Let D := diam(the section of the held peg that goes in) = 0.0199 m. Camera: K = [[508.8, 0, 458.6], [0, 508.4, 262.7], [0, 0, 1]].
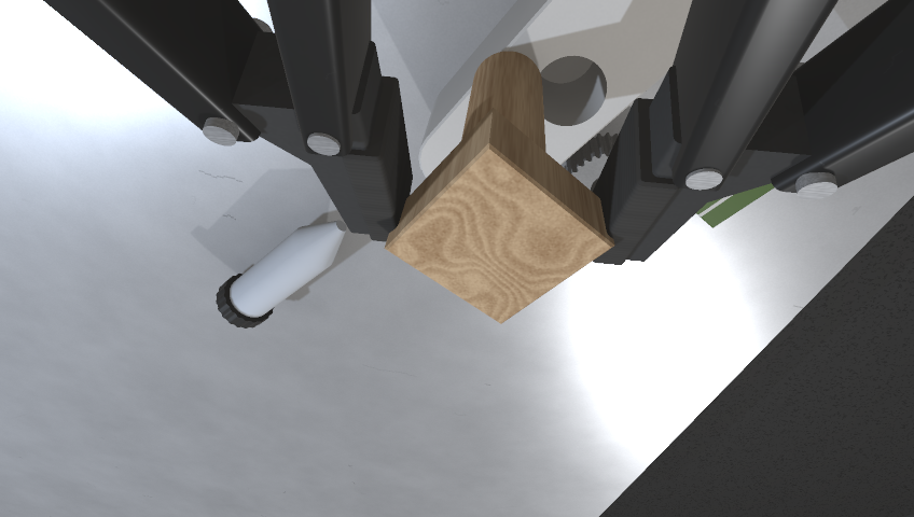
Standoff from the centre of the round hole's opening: 0 mm
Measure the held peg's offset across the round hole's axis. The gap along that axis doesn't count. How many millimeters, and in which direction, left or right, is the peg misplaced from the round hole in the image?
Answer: 18 mm, left
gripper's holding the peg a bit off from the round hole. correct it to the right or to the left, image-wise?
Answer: to the right
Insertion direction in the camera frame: [0.10, -0.66, 0.74]
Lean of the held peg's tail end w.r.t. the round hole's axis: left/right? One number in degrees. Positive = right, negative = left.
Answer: 0
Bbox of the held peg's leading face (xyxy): [480, 55, 534, 109]
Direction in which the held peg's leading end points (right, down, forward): [0.10, -0.66, 0.74]
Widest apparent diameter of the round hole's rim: 76 px
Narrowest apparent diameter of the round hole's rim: 68 px
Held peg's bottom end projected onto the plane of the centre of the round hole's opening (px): (507, 83)
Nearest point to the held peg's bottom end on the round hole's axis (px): (569, 92)
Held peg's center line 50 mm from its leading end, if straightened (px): (501, 175)
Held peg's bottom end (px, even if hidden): (507, 83)
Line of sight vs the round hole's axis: 24°
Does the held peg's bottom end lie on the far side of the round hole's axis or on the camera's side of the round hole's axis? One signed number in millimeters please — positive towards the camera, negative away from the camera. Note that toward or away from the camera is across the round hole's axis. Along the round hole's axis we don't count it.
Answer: 5
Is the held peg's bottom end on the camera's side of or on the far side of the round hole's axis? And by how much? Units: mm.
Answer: Camera's side, 5 mm
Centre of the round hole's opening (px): (569, 92)
